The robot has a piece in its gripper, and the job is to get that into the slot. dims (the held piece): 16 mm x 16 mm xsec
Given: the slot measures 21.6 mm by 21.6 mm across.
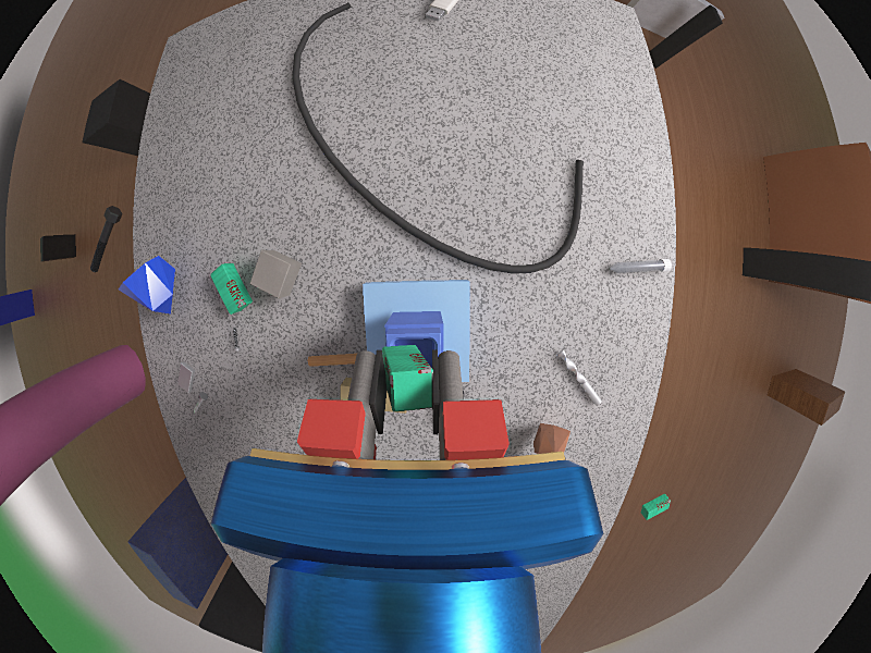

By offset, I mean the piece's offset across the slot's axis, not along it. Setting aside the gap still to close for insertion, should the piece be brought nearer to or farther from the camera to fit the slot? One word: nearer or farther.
farther

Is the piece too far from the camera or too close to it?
Too close to the camera, by 2 mm.

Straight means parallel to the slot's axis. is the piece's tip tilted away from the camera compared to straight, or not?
yes

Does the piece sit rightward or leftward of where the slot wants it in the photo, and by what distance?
Leftward, 7 mm

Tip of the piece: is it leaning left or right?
Left.

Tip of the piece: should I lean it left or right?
Right.
